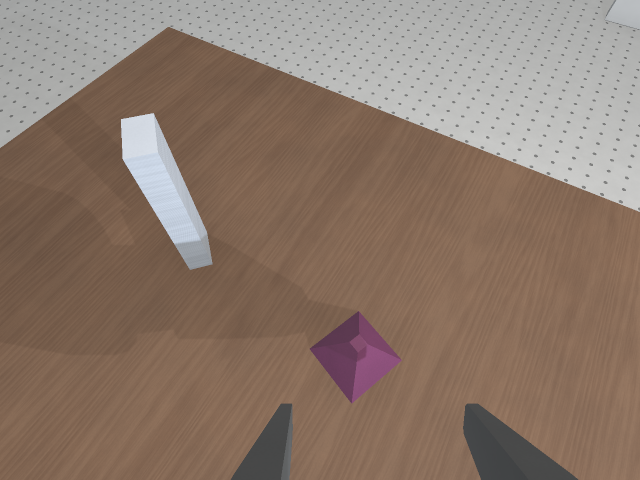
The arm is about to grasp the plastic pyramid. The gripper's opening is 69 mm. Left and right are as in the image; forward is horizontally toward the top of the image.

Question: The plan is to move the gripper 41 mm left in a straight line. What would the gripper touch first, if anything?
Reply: Nothing
